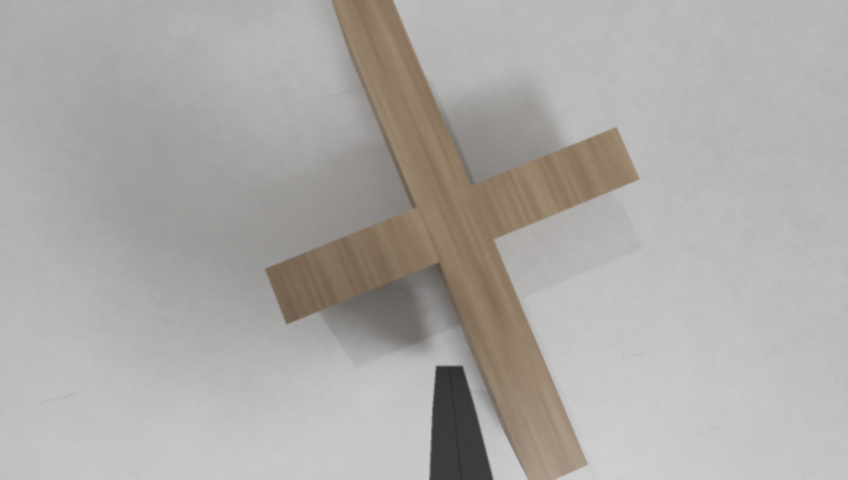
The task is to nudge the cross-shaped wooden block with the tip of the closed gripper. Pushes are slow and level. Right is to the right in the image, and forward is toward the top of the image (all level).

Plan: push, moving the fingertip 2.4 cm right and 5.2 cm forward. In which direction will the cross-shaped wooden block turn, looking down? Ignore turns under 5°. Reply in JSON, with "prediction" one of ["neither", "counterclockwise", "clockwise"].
{"prediction": "counterclockwise"}

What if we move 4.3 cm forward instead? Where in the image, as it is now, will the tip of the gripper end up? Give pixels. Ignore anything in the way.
(447, 248)

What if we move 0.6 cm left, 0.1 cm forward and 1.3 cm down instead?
(426, 366)

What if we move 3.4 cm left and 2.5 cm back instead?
(340, 462)

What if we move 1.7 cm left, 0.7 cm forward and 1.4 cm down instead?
(398, 349)

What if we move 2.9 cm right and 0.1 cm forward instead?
(535, 378)
